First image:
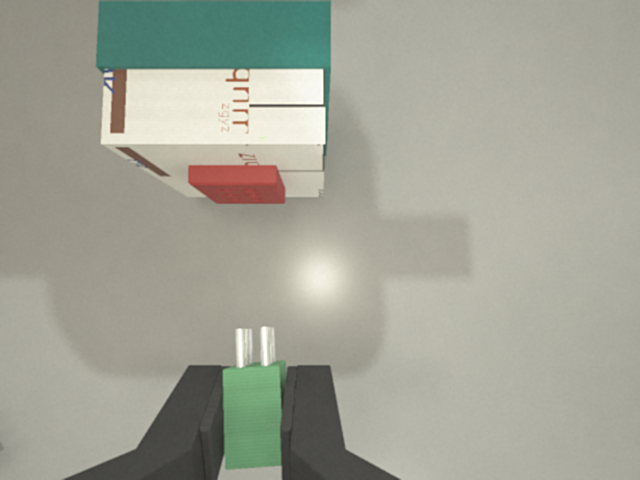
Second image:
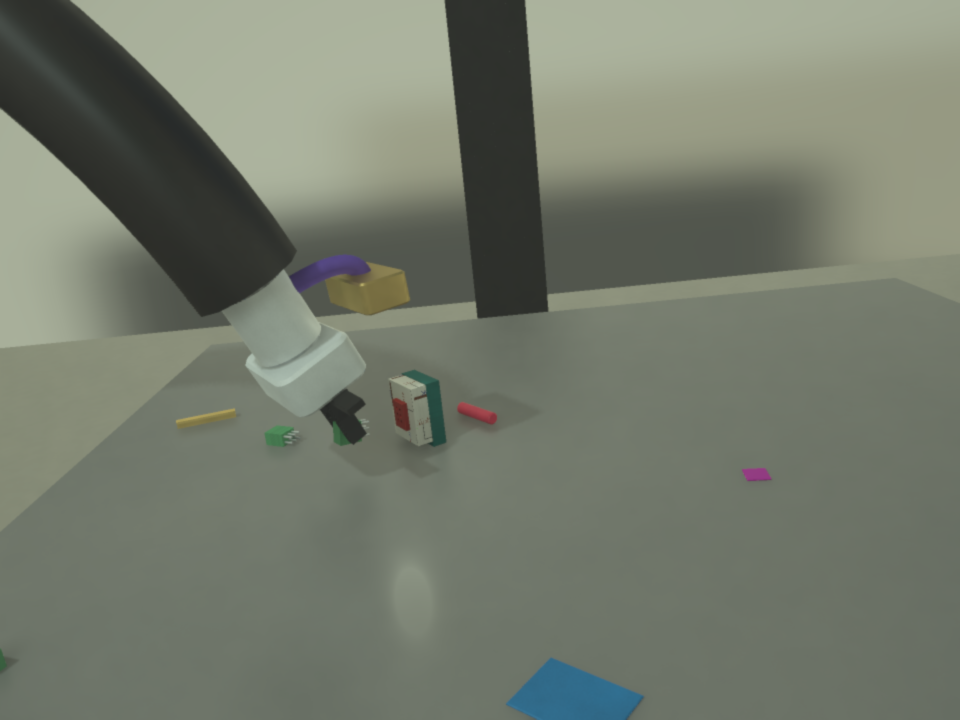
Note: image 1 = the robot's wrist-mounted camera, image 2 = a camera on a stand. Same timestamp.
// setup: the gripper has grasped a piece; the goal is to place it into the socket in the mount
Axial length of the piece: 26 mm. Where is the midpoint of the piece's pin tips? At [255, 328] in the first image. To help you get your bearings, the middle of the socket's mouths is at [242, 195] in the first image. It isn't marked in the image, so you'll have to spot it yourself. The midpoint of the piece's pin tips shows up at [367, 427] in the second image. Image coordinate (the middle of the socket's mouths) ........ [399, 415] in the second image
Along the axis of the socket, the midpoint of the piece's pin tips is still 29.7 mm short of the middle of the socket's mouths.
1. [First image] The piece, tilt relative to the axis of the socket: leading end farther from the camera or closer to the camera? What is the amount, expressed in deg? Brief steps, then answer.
Leading end at [255, 328]
20 mm back along its center line: [259, 424]
If it were straight, that would be at [254, 422]
The difference has a component of 4.1 px closer to the camera
At about 1.57 px/mm, that's 4.1 / 1.57 = 2.6 mm
Its rear end leans asin(2.6 / 20) = 7° that way, so its leading end points farther from the camera
Answer: 7 deg farther
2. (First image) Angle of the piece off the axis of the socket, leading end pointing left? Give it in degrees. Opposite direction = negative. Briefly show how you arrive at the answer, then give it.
Leading end at [255, 328]
20 mm back along its center line: [259, 424]
If it were straight, that would be at [254, 422]
The difference has a component of 4.6 px right
At about 4.74 px/mm, that's 4.6 / 4.74 = 1.0 mm
Its rear end leans asin(1.0 / 20) = 3° that way, so its leading end points left
Answer: +3
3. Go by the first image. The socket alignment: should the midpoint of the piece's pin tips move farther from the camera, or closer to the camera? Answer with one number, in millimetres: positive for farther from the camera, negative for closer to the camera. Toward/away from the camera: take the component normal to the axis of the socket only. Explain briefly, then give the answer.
The first image: leading end at [255, 328], socket at [242, 195]
The second image: leading end at [367, 427], socket at [399, 415]
Let g be the gap along the axis, d the offset away from the first image's camera, and s the offset to the right in the first image
s ≈ 3.4 mm
In the first image it looks 29.0 mm out along the axis: 0.98 g + 0.19 d = 29.0
In the second image it looks 1.3 mm across the axis (down is positive): 0.85 d + 0.53 s = 1.3
Solving: g = 29.7 mm, d = -0.6 mm
Answer: +0.6
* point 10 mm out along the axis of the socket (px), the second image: [387, 418]
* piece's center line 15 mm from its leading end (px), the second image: [349, 431]
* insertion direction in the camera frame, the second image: [0.83, -0.25, 0.50]
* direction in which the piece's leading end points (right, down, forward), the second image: [0.79, -0.14, 0.59]
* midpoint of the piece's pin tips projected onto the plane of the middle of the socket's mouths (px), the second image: [401, 416]
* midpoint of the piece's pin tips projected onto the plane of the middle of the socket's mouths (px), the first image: [257, 195]
